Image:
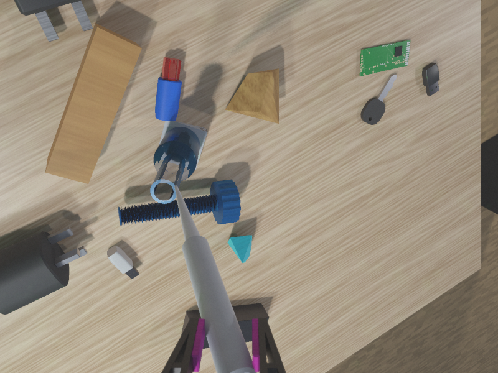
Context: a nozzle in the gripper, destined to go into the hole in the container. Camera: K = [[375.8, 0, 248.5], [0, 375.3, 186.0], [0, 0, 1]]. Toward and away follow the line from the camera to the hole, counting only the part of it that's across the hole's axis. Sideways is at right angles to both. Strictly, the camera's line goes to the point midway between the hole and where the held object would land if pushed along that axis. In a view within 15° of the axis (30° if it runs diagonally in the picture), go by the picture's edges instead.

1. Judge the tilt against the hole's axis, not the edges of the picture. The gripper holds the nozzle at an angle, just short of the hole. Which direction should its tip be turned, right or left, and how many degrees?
Right, 17.8 degrees
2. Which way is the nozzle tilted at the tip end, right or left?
Left
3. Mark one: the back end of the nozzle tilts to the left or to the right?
right
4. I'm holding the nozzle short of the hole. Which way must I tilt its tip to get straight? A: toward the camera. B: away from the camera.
B
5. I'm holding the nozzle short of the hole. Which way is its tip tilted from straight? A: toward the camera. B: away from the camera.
A
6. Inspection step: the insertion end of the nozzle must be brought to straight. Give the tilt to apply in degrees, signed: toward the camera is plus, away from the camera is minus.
-4.1°
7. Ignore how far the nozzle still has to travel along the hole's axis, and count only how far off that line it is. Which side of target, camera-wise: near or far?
Near.
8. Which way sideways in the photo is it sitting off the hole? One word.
right
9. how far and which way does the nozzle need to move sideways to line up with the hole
5.4 mm left
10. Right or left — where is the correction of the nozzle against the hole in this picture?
Left
